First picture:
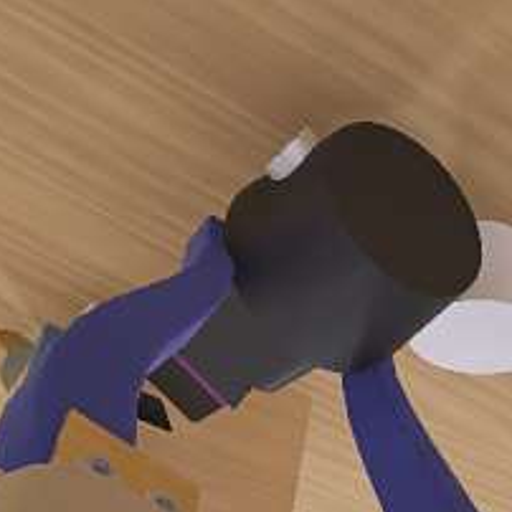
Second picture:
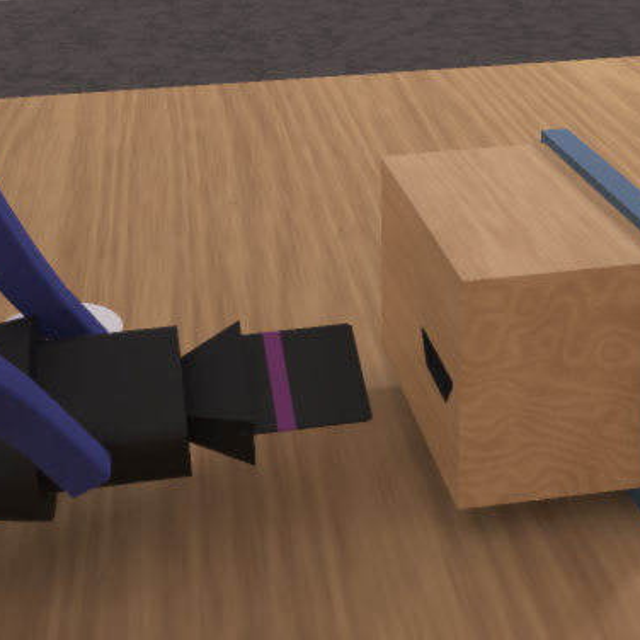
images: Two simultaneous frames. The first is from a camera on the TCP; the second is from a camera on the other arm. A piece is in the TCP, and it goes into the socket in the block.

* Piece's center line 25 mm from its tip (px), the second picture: [247, 392]
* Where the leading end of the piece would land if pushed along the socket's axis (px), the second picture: [433, 371]
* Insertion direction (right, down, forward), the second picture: [0.99, -0.09, 0.11]
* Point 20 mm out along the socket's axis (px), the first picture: [163, 379]
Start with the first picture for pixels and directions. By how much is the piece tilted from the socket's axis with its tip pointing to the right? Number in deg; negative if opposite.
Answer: -1
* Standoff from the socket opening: 16.2 mm
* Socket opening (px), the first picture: [131, 401]
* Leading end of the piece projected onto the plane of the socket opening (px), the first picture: [140, 398]
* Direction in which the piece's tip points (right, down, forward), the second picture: [0.99, -0.10, 0.09]
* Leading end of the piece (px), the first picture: [165, 380]
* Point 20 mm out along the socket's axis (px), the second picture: [345, 377]
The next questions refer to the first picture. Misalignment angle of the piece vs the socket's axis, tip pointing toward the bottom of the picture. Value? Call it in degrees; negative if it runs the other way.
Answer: 1
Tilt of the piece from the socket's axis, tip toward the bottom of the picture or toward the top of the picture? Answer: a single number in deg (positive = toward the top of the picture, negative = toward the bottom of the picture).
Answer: -1
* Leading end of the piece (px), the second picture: [360, 379]
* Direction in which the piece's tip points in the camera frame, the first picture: [-0.53, 0.53, 0.66]
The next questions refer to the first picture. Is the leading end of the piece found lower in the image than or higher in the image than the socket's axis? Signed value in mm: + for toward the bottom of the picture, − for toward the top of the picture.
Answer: -1.5
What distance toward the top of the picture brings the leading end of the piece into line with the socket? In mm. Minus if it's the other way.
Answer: -1.5
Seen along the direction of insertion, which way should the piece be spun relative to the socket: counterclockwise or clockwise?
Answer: It should be spun counterclockwise.
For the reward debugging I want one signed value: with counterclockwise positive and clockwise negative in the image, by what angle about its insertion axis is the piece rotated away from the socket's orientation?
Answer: -24°
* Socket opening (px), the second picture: [436, 368]
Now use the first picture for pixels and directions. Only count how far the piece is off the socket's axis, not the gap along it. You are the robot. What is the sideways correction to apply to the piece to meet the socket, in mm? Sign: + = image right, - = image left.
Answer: -2.5 mm
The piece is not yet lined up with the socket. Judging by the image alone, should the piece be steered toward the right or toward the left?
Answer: Toward the left
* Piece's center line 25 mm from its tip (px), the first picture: [213, 347]
